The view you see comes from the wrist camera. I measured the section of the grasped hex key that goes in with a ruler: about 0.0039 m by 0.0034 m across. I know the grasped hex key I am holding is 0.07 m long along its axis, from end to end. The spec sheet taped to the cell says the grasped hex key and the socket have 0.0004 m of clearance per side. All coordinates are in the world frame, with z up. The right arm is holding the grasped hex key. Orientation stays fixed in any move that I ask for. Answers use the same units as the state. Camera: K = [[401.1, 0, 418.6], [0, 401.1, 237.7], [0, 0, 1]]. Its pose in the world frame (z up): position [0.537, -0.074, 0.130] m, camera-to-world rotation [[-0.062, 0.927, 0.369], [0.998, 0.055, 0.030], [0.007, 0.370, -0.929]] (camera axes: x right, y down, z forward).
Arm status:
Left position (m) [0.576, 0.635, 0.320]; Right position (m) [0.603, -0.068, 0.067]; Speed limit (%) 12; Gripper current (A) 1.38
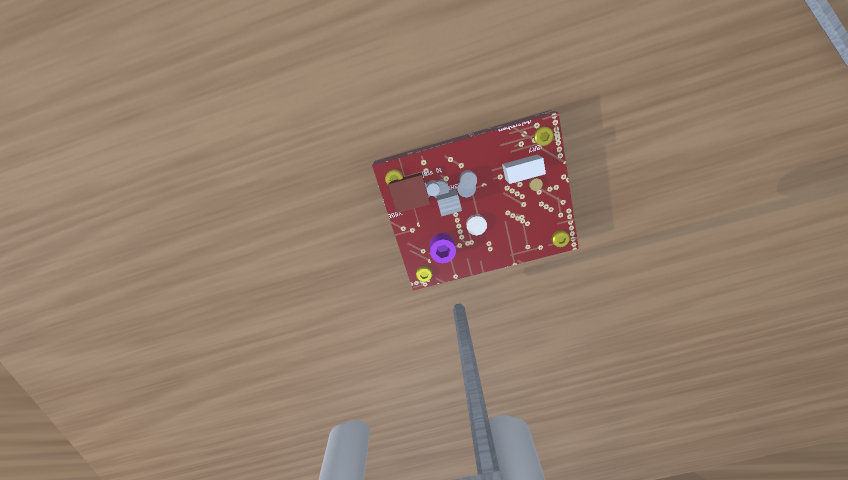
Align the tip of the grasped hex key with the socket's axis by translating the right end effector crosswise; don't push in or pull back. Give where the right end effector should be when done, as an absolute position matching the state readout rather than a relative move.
[0.583, -0.075, 0.067]
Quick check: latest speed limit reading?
12%
